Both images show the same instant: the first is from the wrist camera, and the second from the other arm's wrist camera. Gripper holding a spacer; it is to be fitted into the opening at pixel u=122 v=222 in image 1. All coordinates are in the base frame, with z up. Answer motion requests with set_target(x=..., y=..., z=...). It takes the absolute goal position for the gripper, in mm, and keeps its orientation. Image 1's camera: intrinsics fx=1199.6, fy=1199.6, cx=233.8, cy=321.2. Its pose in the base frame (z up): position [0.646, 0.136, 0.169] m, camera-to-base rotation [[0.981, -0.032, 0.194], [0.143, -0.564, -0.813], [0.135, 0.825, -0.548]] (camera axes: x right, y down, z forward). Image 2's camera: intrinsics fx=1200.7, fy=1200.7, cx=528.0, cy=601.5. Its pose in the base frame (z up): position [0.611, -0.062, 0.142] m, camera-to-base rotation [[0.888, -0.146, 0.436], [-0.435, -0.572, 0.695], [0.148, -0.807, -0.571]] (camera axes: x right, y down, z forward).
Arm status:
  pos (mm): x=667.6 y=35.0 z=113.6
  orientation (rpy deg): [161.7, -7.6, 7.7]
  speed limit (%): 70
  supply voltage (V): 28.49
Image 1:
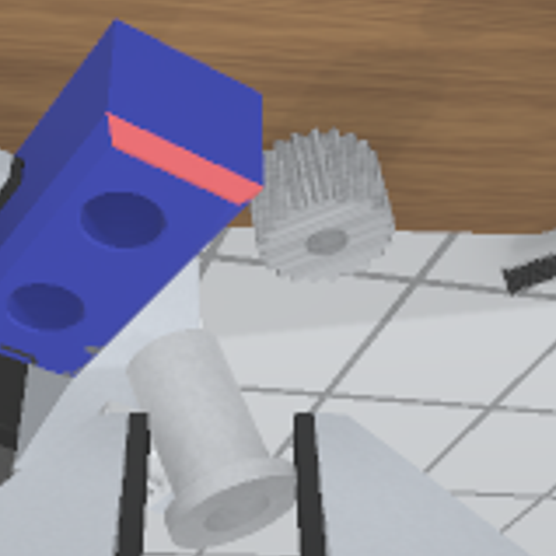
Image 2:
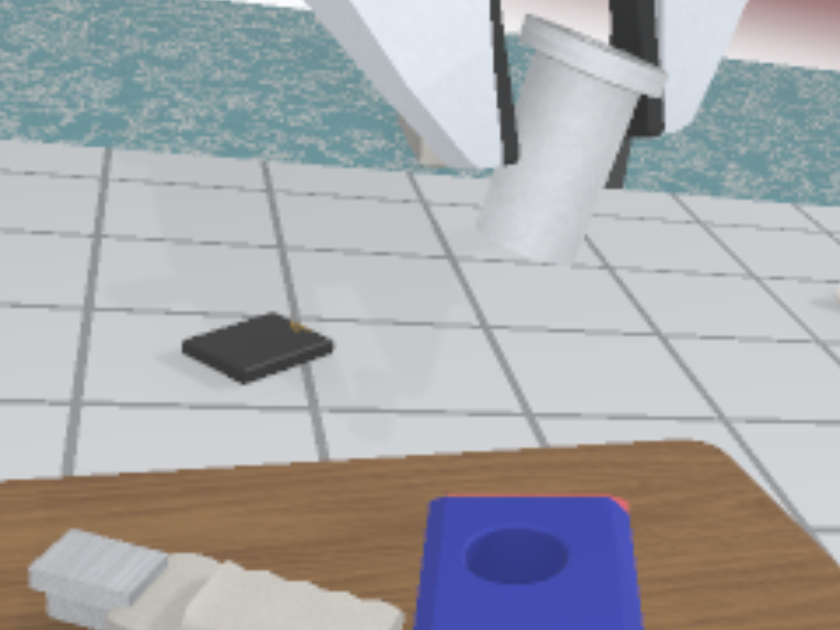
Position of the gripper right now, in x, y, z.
x=667.6 y=35.0 z=113.6

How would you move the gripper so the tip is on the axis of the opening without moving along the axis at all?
set_target(x=661.7, y=25.0, z=113.3)
